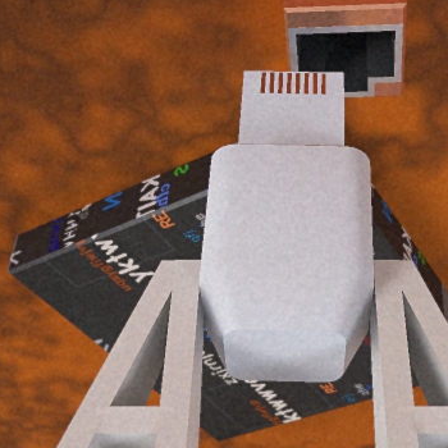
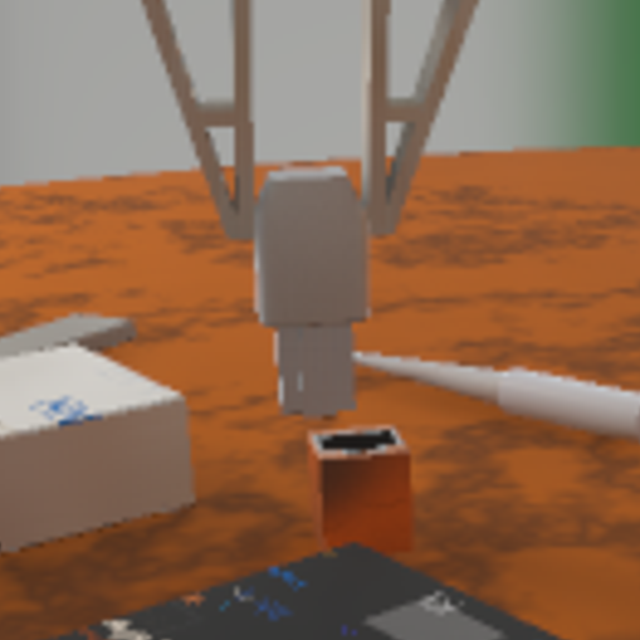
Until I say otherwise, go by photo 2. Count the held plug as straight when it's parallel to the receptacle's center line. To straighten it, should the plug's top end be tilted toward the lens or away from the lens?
Away from the lens, 2.4 degrees.
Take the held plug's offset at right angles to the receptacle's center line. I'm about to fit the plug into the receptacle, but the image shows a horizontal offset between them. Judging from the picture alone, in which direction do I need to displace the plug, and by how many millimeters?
Right, 6.2 mm.
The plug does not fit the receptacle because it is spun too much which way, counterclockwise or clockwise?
clockwise
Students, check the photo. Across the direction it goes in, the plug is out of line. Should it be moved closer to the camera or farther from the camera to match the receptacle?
Farther
